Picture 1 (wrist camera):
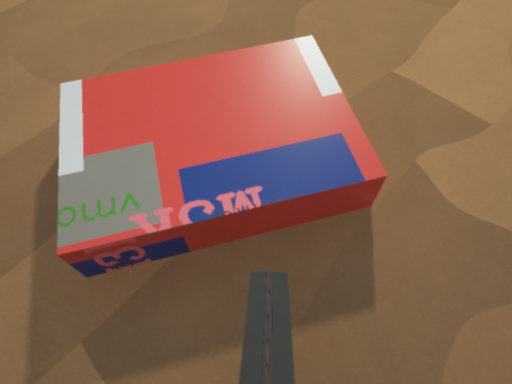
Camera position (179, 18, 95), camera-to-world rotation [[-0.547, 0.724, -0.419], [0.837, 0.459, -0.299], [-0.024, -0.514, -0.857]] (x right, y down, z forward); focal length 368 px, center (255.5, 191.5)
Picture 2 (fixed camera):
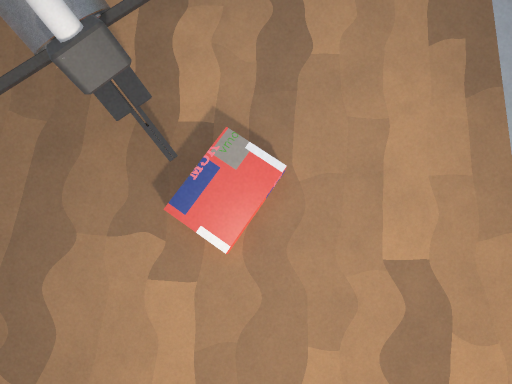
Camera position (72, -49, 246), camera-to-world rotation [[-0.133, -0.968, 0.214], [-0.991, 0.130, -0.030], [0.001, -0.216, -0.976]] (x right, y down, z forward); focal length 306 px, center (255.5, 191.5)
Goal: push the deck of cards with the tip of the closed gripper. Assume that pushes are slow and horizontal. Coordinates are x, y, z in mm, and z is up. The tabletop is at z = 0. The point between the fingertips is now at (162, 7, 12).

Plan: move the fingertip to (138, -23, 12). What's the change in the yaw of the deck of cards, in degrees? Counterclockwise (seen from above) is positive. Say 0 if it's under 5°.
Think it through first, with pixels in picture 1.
The push goes from (268, 305) to (220, 170).
In picture 1, it goes mostly up.
The center of mass is at (211, 143). Projected to the push's height, it's at (210, 135).
The push's line passes through the center of mass.
Pushing up, through the center of mass, slides it with almost no turn.
Answer: 0
